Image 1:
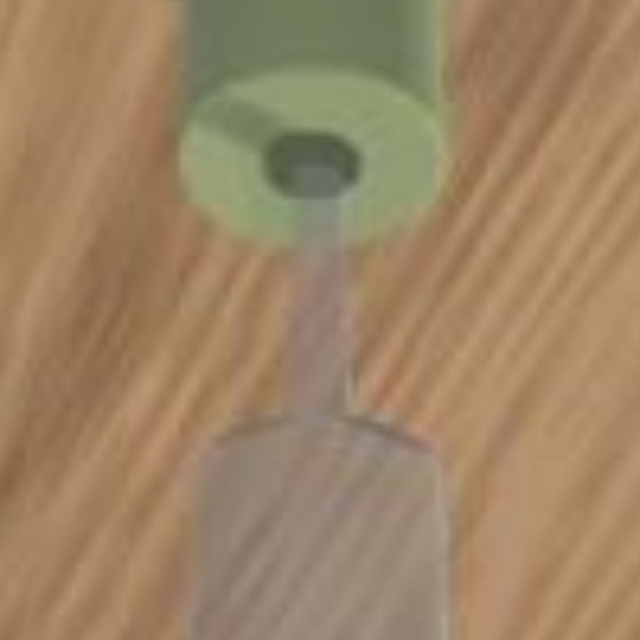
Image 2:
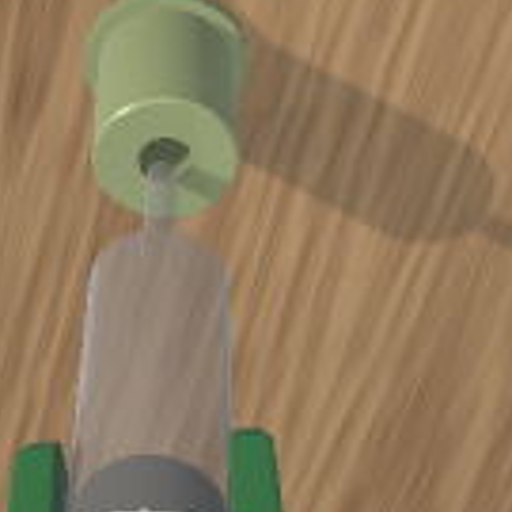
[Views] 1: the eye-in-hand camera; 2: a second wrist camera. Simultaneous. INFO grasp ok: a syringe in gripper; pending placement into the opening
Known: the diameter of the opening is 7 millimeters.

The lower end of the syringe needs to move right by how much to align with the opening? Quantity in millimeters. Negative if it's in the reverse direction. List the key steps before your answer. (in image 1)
Tip at [317, 179], opening at [310, 165]
Gap along the axis ≈ 1.7 mm
Pushed straight in, it lands at [317, 160]
Its miss has a component of 7.0 px right
Scale that way ≈ 14.9 px/mm
Offset = 7.0 / 14.9 = 0.5 mm
Final answer: -0.5
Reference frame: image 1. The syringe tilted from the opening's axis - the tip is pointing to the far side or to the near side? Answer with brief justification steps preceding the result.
Tip at [317, 179]
30 mm back along its center line: [316, 610]
If it were straight, that would be at [317, 580]
The difference has a component of 33.3 px to the far side
At about 9.68 px/mm, that's 33.3 / 9.68 = 3.4 mm
Its tail end leans asin(3.4 / 30) = 7° that way, so its tip points to the near side
Final answer: Near side
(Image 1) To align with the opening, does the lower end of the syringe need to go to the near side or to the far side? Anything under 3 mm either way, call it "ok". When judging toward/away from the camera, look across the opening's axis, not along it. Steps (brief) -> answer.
Image 1: tip at [317, 179], opening at [310, 165]
Image 2: tip at [162, 173], opening at [165, 160]
Let g be the gap along the axis, d the offset away from image 1's camera, and s the offset to the right in image 1
s ≈ 0.5 mm
In image 1 it looks 0.9 mm out along the axis: 0.75 g + 0.66 d = 0.9
In image 2 it looks 1.5 mm out along the axis: 0.63 g - 0.77 d + 0.08 s = 1.5
Solving: g = 1.7 mm, d = -0.5 mm
Final answer: ok
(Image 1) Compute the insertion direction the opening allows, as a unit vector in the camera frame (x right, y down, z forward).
[0.00, -0.64, 0.77]
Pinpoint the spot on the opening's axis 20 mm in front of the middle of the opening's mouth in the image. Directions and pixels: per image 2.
[164, 280]
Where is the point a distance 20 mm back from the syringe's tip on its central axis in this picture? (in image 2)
[158, 278]
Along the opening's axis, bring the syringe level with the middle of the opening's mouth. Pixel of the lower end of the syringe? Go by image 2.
[162, 164]
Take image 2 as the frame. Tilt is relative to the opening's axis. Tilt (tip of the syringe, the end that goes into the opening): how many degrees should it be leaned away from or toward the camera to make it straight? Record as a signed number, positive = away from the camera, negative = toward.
-7°
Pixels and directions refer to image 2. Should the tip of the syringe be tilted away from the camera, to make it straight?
No
